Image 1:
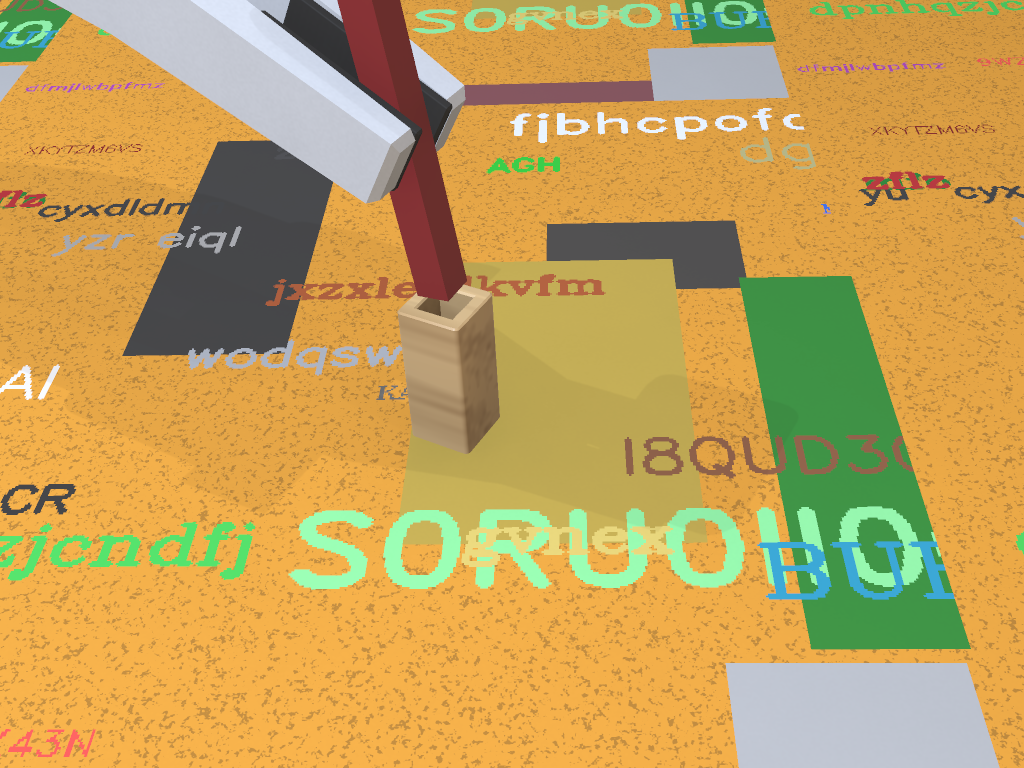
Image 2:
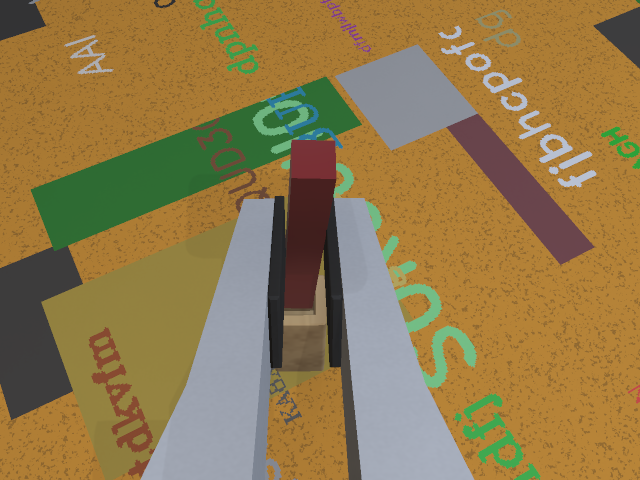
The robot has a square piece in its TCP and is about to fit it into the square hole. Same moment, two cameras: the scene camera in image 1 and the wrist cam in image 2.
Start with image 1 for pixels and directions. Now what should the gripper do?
Tilt the square piece's back end 7° right, pivoting on its tip. Then guide it straight in.
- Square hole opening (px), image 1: (444, 301)
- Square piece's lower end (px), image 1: (442, 288)
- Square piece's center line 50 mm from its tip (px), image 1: (387, 72)
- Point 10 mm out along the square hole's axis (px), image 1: (441, 263)
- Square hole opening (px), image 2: (298, 299)
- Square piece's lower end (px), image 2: (297, 294)
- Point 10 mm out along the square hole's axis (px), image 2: (297, 282)
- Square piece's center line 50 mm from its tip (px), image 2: (307, 211)
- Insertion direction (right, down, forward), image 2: [-0.01, 0.52, 0.85]
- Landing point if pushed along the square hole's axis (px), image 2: (297, 300)
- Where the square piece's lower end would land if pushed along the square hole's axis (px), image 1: (443, 301)
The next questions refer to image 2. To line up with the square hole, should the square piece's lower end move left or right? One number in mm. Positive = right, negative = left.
0.0
